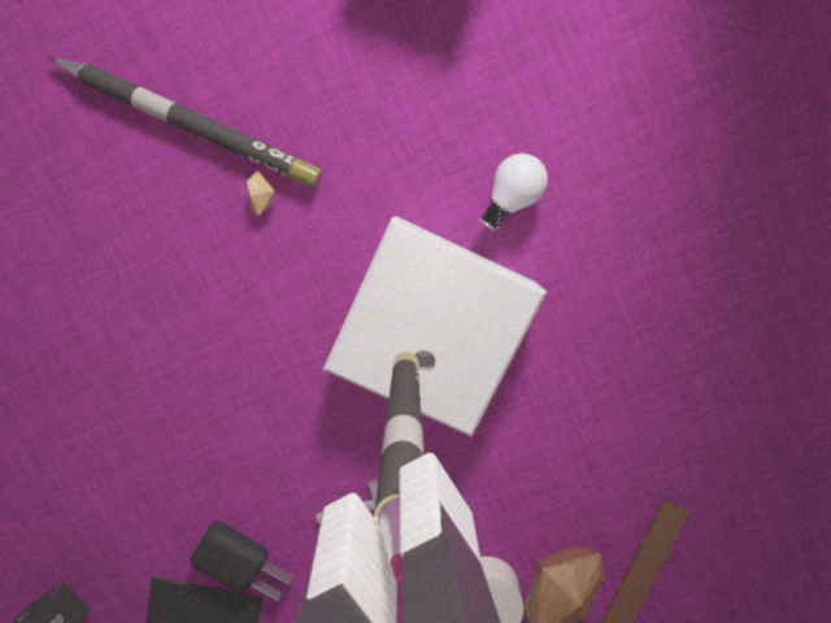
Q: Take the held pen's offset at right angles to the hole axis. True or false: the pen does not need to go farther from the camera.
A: False
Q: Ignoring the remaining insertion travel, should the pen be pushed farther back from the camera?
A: Yes.
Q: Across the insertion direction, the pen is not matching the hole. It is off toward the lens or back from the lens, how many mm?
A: Toward the lens, 10.7 mm.
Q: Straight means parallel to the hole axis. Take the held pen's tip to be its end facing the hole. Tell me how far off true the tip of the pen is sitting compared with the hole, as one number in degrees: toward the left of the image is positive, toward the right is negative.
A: 2°
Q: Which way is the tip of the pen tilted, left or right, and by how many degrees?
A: Left, 2 degrees
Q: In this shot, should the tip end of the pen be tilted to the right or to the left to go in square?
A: It should be tilted to the right.
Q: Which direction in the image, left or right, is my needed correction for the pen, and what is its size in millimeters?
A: Right, 7.8 mm
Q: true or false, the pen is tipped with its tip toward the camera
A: false
